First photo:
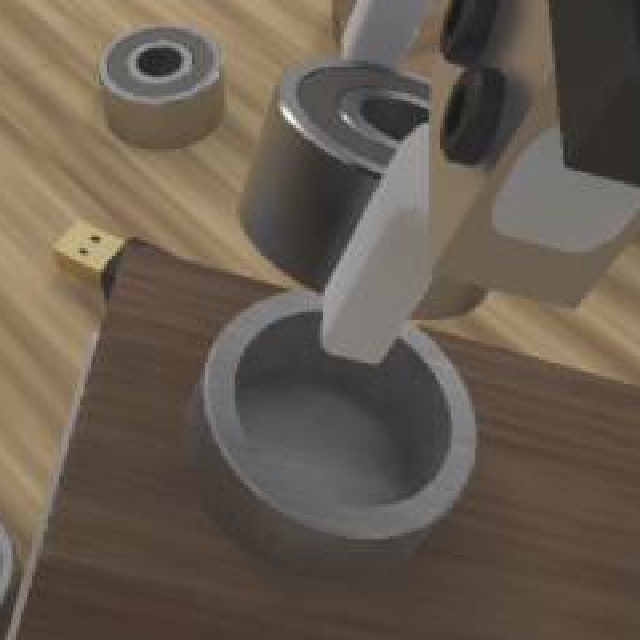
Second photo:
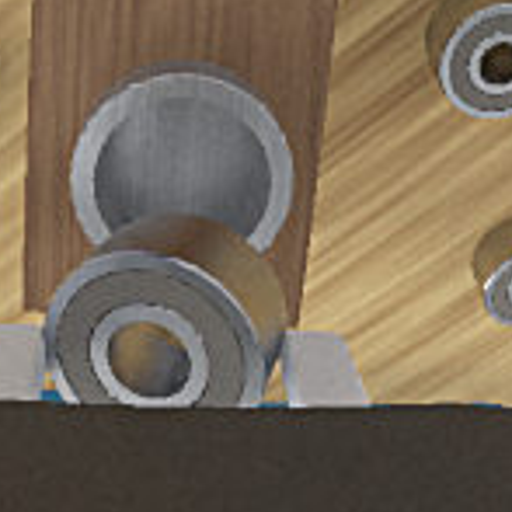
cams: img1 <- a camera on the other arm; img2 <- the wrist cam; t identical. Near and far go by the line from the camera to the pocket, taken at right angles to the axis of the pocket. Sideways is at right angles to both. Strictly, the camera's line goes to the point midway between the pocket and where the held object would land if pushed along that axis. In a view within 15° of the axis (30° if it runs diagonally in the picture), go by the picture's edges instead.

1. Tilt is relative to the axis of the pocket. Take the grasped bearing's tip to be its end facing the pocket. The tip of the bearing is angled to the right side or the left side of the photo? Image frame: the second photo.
It is angled to the right side.
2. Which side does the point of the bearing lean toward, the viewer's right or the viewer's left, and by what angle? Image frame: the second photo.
The viewer's right, 18°
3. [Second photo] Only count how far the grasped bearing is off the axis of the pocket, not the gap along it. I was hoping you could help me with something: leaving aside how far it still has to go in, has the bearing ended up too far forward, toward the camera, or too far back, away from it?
back
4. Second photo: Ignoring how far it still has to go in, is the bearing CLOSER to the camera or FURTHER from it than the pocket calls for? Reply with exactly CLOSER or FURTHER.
FURTHER
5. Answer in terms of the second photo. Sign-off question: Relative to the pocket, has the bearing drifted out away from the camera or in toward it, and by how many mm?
Out away from the camera, 7.0 mm
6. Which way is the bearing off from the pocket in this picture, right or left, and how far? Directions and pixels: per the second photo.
Left, 0.8 mm
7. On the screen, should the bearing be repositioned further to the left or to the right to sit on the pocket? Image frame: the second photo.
It should be repositioned further to the right.
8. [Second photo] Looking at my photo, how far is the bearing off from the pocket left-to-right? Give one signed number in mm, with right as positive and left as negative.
-0.8 mm
